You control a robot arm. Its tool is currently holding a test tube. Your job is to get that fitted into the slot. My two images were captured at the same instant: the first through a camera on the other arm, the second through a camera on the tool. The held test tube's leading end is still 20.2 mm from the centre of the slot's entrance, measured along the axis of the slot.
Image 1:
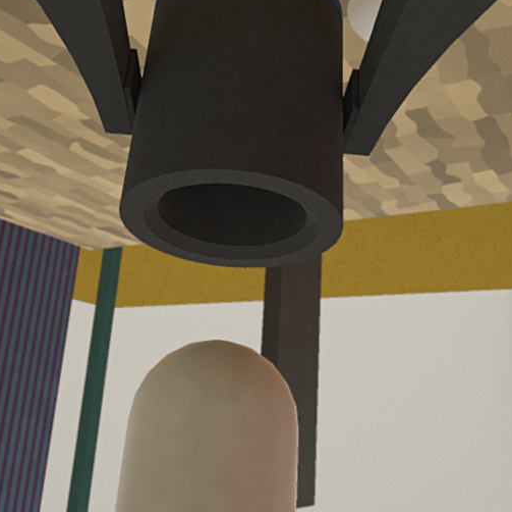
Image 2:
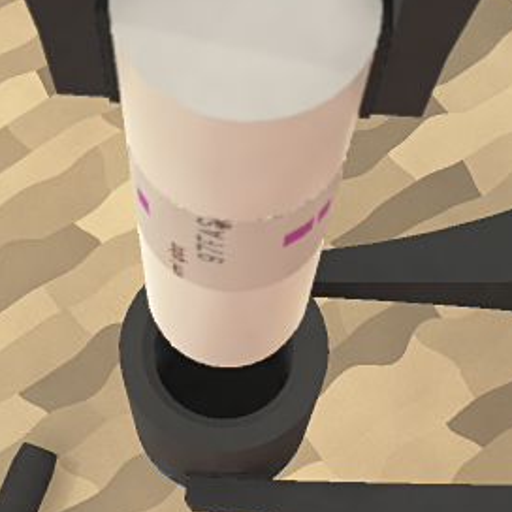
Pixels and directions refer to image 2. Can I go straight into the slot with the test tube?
Yes. It's lined up and straight, so push it straight in.
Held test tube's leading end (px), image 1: (220, 344)
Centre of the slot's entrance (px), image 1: (230, 226)
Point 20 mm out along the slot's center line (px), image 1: (220, 342)
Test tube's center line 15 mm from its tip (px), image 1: (211, 446)
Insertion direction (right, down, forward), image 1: [0.07, -0.90, 0.44]
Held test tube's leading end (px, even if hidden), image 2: (226, 311)
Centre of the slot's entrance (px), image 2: (224, 346)
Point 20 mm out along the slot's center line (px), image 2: (226, 311)
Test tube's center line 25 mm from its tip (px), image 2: (230, 255)
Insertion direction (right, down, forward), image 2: [-0.05, 0.37, 0.93]
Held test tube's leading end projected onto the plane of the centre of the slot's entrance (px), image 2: (224, 346)
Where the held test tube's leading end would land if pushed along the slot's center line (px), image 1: (230, 226)
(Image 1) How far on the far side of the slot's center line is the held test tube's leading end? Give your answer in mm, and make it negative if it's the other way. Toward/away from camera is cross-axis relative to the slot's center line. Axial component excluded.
-0.1
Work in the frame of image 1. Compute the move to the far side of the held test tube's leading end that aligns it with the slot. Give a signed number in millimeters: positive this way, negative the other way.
+0.1
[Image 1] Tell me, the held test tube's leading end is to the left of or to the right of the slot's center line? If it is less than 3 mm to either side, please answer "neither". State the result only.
neither
